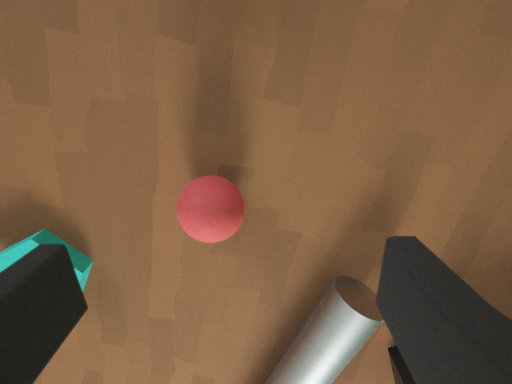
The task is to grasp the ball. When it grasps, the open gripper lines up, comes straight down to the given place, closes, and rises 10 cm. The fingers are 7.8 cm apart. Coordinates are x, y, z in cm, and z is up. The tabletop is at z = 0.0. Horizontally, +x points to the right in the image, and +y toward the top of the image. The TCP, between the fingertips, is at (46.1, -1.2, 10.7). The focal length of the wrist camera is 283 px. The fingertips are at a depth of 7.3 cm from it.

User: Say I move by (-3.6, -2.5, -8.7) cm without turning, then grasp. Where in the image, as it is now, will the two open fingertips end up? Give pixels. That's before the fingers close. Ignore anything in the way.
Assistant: (116, 211) and (250, 208)

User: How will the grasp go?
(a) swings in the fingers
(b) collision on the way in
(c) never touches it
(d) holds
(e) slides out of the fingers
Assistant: d

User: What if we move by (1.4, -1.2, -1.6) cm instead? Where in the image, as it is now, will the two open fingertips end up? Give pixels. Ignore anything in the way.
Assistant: (159, 274) and (399, 270)
